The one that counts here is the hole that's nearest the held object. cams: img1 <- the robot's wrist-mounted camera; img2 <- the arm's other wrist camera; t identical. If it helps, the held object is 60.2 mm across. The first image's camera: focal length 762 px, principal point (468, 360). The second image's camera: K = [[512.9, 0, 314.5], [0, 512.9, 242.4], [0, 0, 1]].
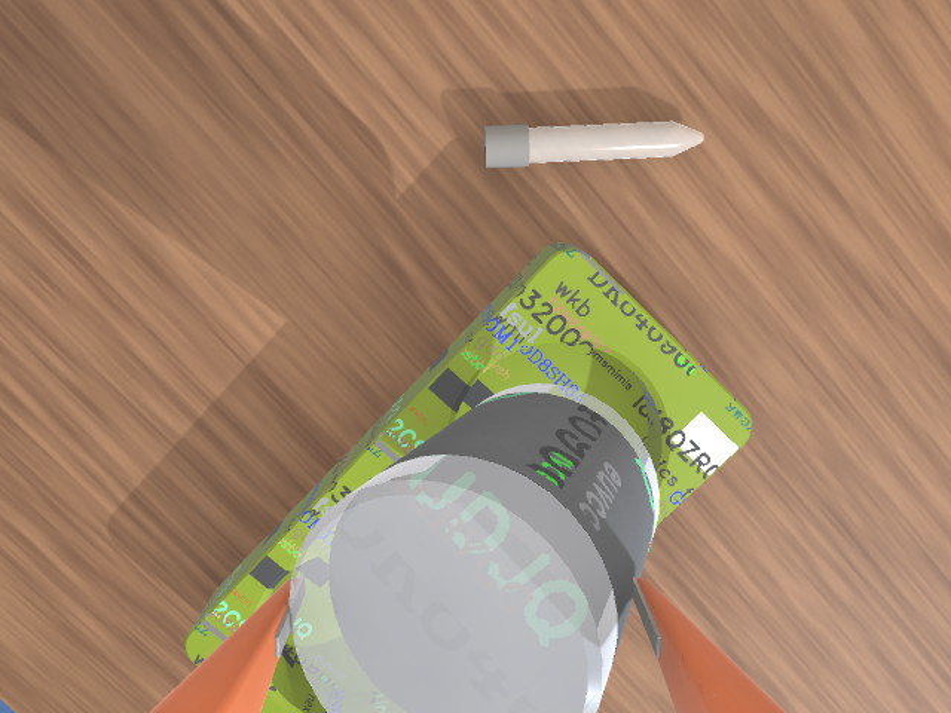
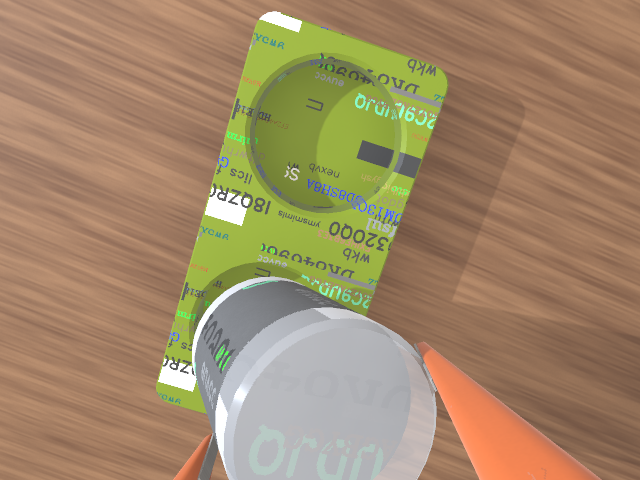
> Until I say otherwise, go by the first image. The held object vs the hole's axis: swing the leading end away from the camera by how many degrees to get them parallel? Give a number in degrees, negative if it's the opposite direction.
-8
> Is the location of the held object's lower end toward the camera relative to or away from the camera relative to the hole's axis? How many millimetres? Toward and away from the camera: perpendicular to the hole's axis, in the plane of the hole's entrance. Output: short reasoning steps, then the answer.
The first image: leading end at (548, 488), hole at (557, 447)
The second image: leading end at (265, 348), hole at (263, 334)
Let g be the gap along the axis, d the offset away from the first image's camera, and s the offset to the right in the first image
s ≈ -6.0 mm
In the first image it looks 9.8 mm out along the axis: 0.34 g + 0.94 d + 0.03 s = 9.8
In the second image it looks 5.2 mm out along the axis: 0.4 g - 0.49 d + 0.78 s = 5.2
Solving: g = 26.1 mm, d = 1.2 mm
So: away, 1.2 mm
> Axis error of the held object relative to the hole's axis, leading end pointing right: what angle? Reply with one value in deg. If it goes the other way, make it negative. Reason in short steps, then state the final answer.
Leading end at (548, 488)
50 mm back along its center line: (490, 566)
If it were straight, that would be at (573, 578)
The difference has a component of 76.3 px left
At about 4.68 px/mm, that's 76.3 / 4.68 = 16.3 mm
Its rear end leans asin(16.3 / 50) = 19° that way, so its leading end points right
So: 19
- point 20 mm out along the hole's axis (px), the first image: (565, 470)
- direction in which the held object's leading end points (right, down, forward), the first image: [0.35, -0.18, 0.92]
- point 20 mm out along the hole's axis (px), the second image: (258, 352)
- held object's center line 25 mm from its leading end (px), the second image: (281, 366)
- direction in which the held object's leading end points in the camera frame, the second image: [-0.32, -0.08, 0.94]
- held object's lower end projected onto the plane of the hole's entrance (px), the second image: (271, 324)
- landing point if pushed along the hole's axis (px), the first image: (540, 456)
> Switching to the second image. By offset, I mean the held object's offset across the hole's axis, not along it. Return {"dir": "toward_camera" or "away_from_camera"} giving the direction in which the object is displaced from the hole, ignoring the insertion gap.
{"dir": "toward_camera"}
